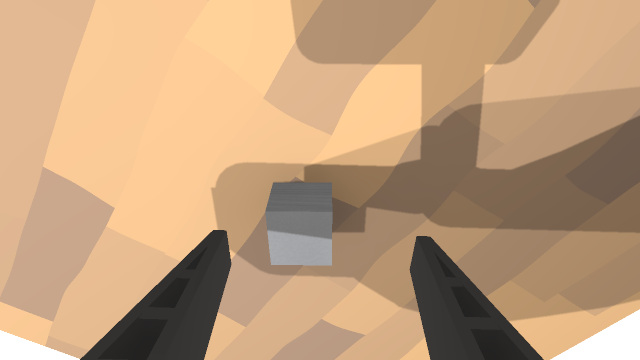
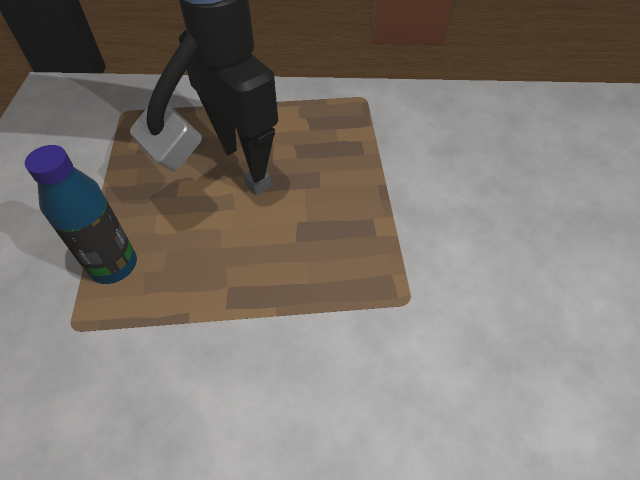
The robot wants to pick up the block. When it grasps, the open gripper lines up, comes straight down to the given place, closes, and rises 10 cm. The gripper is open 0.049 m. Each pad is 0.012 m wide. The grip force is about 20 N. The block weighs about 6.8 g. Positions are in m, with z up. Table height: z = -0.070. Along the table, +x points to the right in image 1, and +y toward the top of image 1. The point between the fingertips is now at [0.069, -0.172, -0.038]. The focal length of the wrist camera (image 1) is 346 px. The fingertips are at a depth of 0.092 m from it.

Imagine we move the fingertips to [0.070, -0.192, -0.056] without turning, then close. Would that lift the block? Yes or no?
Yes

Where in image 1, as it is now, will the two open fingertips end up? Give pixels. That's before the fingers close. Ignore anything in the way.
[251, 258] and [396, 262]

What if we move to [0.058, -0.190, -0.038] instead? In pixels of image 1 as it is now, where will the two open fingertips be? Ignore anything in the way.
[199, 294] and [366, 299]
